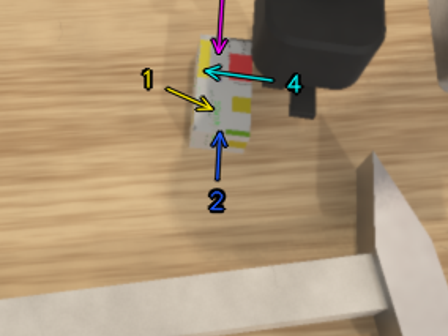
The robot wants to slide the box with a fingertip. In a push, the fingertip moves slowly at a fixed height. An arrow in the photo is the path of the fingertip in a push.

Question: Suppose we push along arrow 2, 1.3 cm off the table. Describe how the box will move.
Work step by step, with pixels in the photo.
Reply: The push goes from (217, 179) to (219, 132).
In the photo, it goes mostly up.
The center of mass is at (221, 92).
The push's line passes through the center of mass.
Pushing up, through the center of mass, slides it with almost no turn.
Answer: It slides along with almost no turn.
